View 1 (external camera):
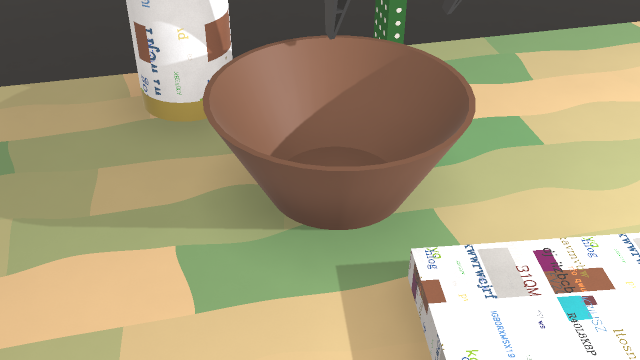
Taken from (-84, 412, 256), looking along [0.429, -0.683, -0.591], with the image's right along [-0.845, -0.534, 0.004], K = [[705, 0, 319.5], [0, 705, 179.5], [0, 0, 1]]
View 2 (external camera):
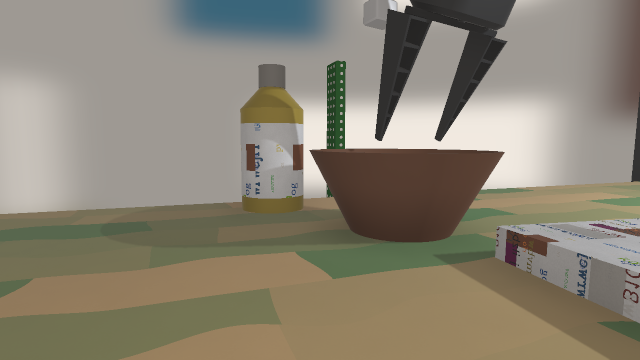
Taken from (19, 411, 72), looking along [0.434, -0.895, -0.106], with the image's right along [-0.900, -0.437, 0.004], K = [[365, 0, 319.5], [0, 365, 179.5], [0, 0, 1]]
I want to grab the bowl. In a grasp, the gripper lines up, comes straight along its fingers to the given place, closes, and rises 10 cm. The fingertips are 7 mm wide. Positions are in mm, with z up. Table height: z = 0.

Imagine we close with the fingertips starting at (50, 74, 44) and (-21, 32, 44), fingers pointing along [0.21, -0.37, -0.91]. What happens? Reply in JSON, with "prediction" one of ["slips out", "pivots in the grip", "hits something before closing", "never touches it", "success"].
{"prediction": "pivots in the grip"}
